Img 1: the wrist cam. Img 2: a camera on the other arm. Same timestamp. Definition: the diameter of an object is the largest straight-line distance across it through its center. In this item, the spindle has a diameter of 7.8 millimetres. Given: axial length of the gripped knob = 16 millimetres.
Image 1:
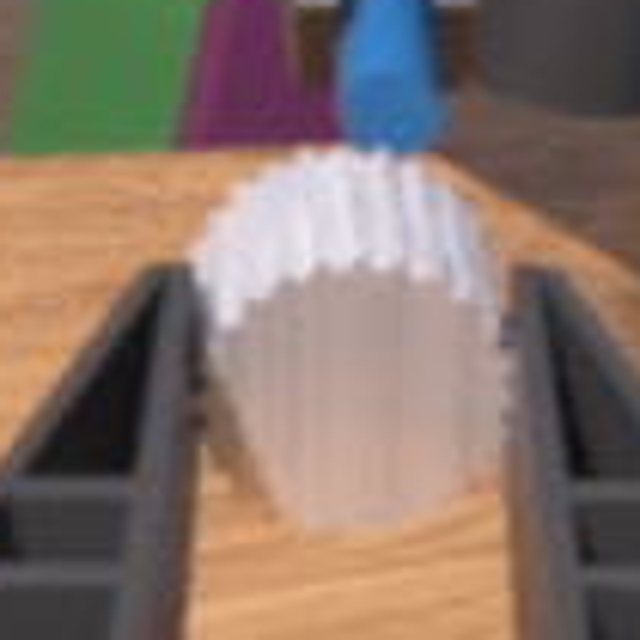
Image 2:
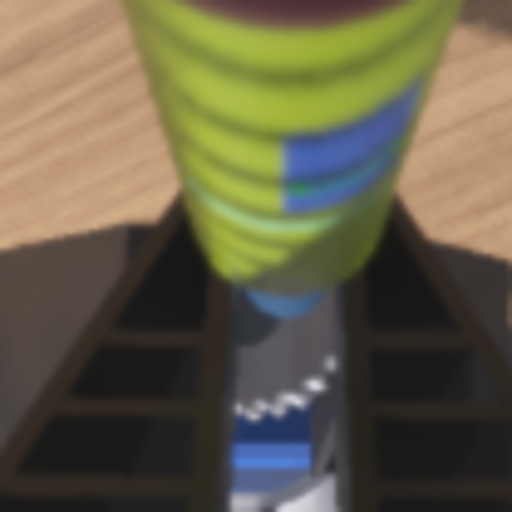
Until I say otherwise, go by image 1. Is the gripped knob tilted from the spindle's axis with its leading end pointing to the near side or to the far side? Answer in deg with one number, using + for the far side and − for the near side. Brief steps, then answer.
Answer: If it were straight, the gripped knob would be seen about 30° from end-on
It's seen about 30° from end-on
Its tail end leans 30 - 30 = 0°
So: 0
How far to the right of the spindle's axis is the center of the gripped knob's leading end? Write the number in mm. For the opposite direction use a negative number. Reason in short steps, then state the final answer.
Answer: Leading end at (339, 280), spindle at (389, 115)
Gap along the axis ≈ 26.5 mm
Pushed straight on, it lands at (334, 109)
Its miss has a component of 53.9 px left
Scale that way ≈ 12.73 px/mm
Offset = 53.9 / 12.73 = 4.2 mm
So: -4.2
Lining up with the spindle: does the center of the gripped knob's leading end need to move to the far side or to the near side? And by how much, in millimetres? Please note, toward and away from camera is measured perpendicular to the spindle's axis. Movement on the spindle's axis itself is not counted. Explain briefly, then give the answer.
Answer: Leading end at (339, 280), spindle at (389, 115)
Gap along the axis ≈ 26.5 mm
Pushed straight on, it lands at (334, 109)
Its miss has a component of 9.3 px to the near side
Scale that way ≈ 11.41 px/mm
Offset = 9.3 / 11.41 = 0.8 mm
So: Far side, 0.8 mm
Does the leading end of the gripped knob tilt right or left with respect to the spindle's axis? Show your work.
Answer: Leading end at (339, 280)
10 mm back along its center line: (349, 355)
If it were straight, that would be at (341, 357)
The difference has a component of 8.3 px right
At about 15.24 px/mm, that's 8.3 / 15.24 = 0.5 mm
Its tail end leans asin(0.5 / 10) = 3° that way, so its leading end points left
So: Left
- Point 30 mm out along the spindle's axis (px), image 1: (402, 313)
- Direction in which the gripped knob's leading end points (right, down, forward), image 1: [-0.09, -0.38, 0.92]
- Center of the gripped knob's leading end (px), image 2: (244, 306)
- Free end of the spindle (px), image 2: (287, 272)
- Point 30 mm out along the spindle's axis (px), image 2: (286, 303)
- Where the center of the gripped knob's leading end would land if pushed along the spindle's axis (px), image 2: (238, 279)
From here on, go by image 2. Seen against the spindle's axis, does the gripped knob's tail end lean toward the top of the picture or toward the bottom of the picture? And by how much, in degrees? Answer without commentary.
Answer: Down, 1°
